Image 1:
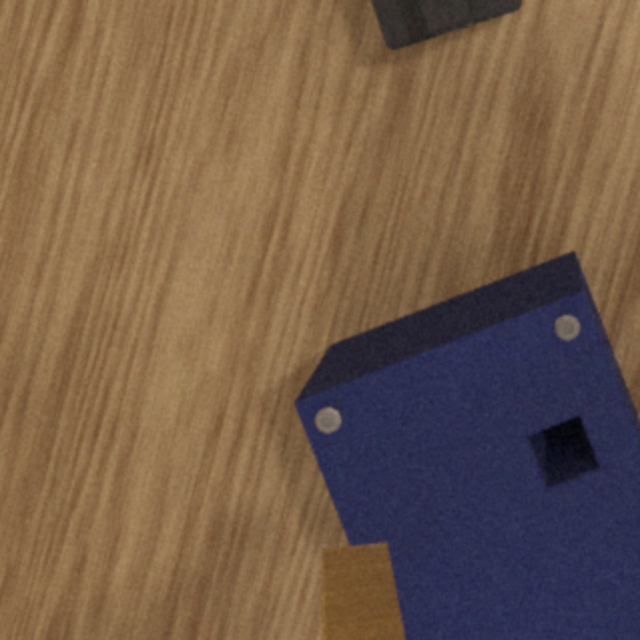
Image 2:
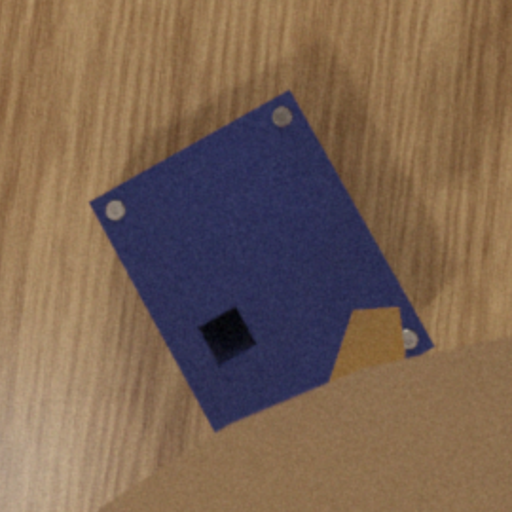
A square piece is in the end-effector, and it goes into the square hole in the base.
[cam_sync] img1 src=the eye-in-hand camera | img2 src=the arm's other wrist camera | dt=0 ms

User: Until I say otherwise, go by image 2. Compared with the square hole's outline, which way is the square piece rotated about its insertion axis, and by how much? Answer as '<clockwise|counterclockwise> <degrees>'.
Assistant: clockwise 22
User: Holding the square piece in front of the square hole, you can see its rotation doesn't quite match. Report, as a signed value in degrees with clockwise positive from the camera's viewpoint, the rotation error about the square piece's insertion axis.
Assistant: +22 degrees
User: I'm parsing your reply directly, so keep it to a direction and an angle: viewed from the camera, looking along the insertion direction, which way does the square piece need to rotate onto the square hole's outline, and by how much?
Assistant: counterclockwise 22°
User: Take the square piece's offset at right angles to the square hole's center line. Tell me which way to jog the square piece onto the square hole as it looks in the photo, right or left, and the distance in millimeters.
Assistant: Left, 34 millimeters
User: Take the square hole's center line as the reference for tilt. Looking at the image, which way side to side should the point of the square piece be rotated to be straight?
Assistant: Left
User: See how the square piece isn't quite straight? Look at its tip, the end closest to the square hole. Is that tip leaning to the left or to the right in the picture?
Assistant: Right
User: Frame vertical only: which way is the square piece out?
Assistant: Toward the top
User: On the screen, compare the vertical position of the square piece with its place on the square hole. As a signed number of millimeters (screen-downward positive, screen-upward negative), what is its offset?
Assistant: -9 mm
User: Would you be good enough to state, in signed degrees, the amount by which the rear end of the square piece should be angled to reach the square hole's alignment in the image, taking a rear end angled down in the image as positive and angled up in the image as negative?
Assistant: -6°
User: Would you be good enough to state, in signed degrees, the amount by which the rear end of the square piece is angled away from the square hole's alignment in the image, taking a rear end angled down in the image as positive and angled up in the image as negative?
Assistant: +6°
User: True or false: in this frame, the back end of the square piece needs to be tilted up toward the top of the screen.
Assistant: True
